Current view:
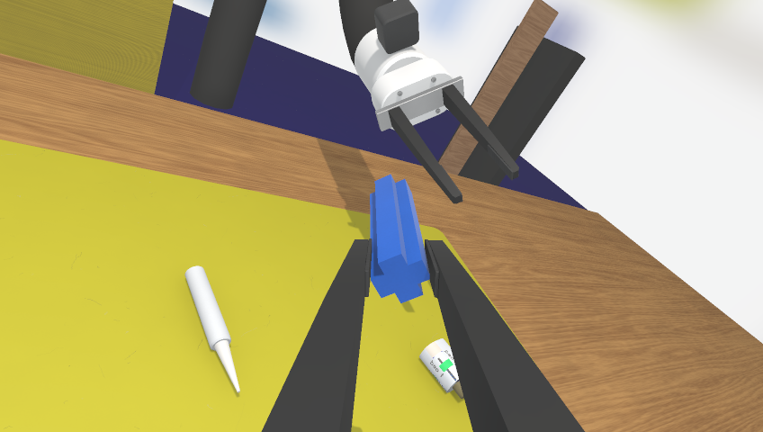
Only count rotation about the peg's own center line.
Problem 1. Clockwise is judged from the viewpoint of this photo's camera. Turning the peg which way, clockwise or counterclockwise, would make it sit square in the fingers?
Clockwise
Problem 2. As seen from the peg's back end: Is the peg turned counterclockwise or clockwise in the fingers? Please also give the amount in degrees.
Counterclockwise, 25 deg
